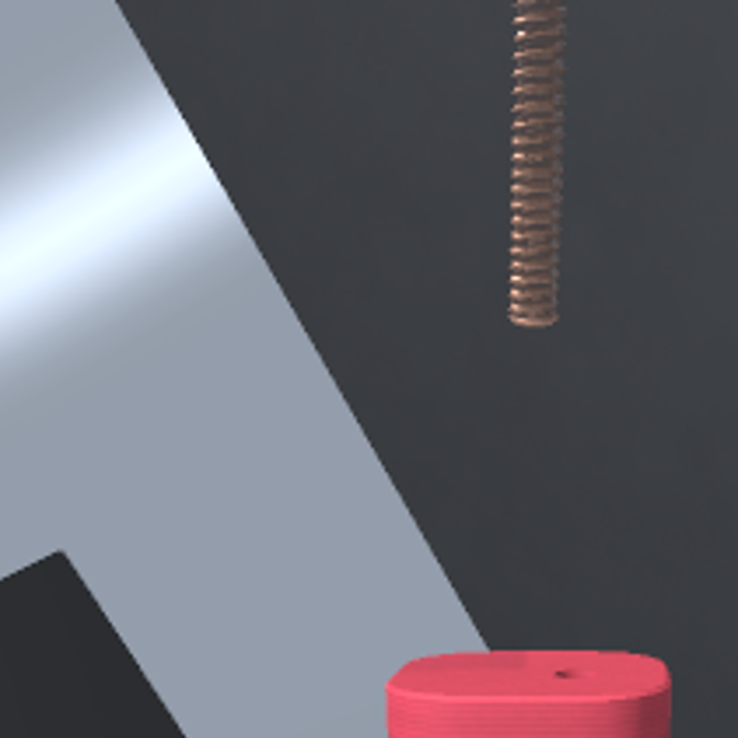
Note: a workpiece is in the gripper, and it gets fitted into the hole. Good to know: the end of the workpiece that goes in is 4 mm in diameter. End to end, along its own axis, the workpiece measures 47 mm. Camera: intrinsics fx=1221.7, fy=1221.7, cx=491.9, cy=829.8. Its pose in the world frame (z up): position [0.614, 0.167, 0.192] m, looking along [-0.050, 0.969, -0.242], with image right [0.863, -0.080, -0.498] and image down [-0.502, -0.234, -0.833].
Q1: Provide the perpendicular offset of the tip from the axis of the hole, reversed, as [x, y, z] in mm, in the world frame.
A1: [3.7, 3.2, -1.8]
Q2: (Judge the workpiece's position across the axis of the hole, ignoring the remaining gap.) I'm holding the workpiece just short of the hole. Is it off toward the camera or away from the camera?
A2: It's off toward the camera.
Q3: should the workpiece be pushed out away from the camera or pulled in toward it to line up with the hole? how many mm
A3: pushed out away from the camera, 3.8 mm
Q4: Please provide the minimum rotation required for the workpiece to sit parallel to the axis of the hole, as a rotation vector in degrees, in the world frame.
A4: [-18, 0, 10]
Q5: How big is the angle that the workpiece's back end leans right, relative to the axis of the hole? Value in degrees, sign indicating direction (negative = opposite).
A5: 2
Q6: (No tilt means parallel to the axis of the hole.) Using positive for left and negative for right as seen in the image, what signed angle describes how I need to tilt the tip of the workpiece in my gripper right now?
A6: -2°
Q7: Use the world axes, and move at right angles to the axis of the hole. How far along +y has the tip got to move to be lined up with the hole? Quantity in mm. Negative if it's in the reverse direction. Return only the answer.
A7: 3.2
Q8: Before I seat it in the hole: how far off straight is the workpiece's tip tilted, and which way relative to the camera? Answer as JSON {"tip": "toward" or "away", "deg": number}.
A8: {"tip": "away", "deg": 21}
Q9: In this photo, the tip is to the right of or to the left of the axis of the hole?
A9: Left
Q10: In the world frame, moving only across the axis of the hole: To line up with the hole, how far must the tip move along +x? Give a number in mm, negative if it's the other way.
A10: 3.7
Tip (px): (533, 320)
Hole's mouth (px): (577, 674)
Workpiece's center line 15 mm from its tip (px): (538, 103)
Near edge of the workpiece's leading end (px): (532, 327)
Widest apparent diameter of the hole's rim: 48 px
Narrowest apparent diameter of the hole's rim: 9 px
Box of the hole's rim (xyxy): [553, 669, 602, 678]
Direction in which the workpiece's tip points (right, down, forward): [0.00, 0.78, 0.62]
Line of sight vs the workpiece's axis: 74°
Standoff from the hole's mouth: 29.1 mm
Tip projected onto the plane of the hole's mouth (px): (536, 682)
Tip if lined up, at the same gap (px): (578, 323)
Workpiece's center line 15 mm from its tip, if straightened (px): (531, 107)
